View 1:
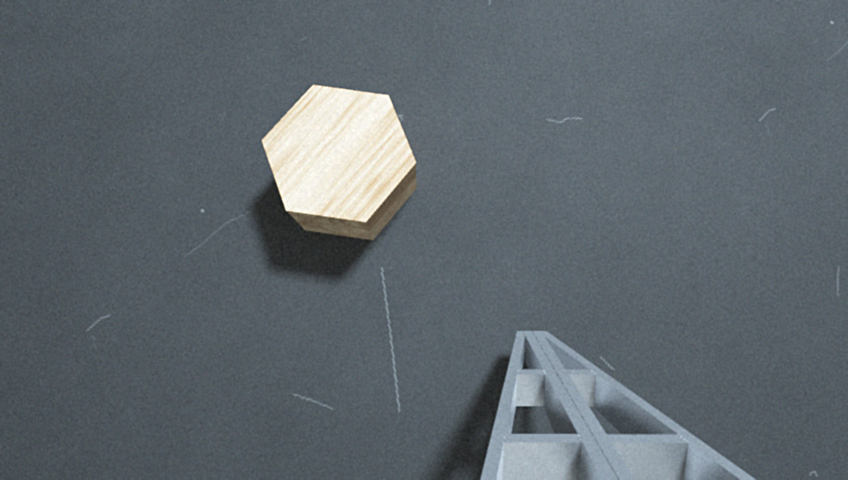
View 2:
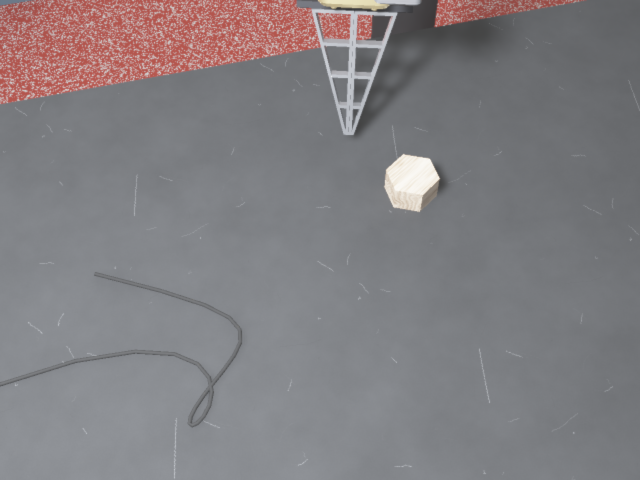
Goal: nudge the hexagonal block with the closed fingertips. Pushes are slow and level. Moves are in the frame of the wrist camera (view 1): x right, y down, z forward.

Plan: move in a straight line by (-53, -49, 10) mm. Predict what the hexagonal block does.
It slides along with almost no turn.
